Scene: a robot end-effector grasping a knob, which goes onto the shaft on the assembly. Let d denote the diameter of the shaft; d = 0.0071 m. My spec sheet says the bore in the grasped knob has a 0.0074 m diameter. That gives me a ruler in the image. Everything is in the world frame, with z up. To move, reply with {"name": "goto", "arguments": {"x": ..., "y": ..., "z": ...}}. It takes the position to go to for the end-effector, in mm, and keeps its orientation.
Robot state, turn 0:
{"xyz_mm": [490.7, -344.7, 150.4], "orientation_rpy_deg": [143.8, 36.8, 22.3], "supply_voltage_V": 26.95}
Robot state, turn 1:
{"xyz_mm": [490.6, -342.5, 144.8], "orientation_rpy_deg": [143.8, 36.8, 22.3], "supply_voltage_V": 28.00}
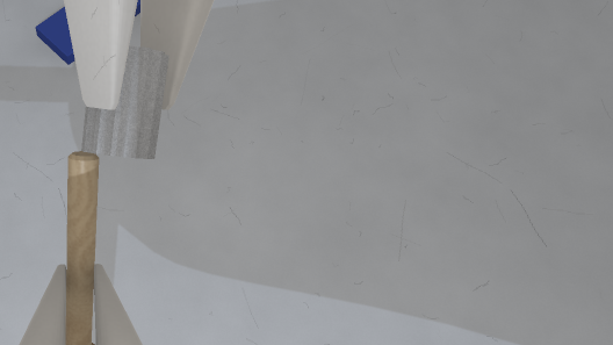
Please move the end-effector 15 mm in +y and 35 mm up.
{"name": "goto", "arguments": {"x": 490.6, "y": -327.5, "z": 179.8}}
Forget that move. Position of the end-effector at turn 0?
[490.7, -344.7, 150.4]
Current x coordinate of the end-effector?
490.6
